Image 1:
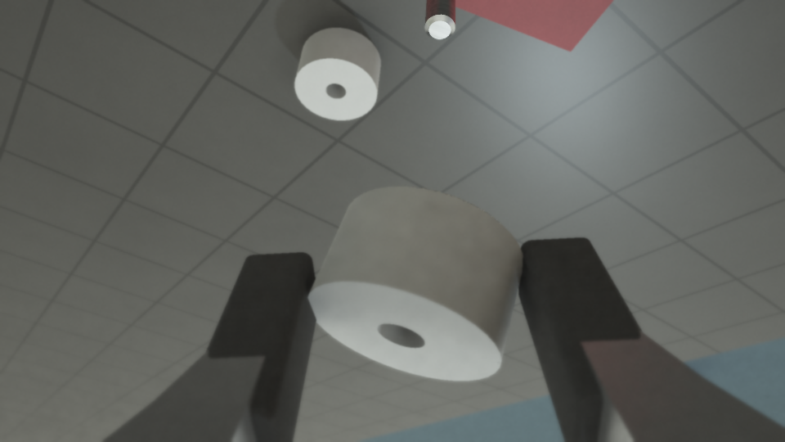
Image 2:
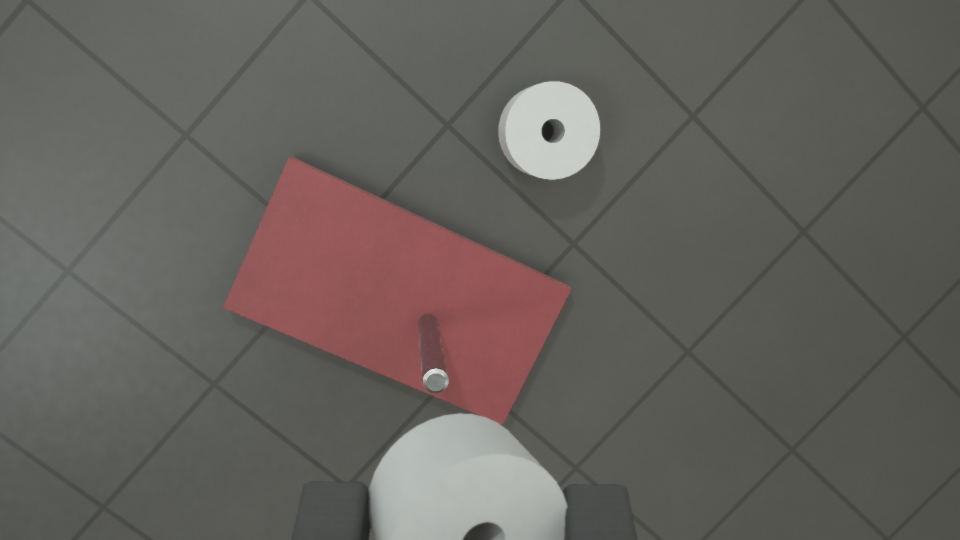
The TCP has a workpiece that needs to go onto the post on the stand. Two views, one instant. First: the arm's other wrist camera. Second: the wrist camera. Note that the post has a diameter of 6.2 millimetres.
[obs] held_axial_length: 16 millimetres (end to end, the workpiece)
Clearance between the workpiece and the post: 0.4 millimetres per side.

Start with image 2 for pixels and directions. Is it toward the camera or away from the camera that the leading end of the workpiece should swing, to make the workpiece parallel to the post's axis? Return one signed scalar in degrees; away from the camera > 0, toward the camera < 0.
2
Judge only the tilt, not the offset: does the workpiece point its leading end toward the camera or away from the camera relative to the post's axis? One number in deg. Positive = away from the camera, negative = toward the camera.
-2
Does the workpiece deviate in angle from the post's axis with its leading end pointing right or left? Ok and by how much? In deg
left, 14°
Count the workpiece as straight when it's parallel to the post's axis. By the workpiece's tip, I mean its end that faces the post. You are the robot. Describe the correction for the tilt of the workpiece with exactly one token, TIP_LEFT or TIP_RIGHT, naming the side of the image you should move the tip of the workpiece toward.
TIP_RIGHT
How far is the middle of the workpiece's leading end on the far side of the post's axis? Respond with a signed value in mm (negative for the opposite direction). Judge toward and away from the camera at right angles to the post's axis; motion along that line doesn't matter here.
0.6
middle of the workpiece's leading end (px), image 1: (431, 244)
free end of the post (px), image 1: (439, 30)
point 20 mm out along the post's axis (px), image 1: (437, 99)
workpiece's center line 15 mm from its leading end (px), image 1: (402, 331)
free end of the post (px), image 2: (435, 382)
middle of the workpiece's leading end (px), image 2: (450, 492)
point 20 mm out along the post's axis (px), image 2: (440, 414)
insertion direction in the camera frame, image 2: [-0.10, -0.19, 0.98]
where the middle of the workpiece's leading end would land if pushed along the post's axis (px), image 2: (435, 384)
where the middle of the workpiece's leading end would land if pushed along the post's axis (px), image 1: (439, 27)
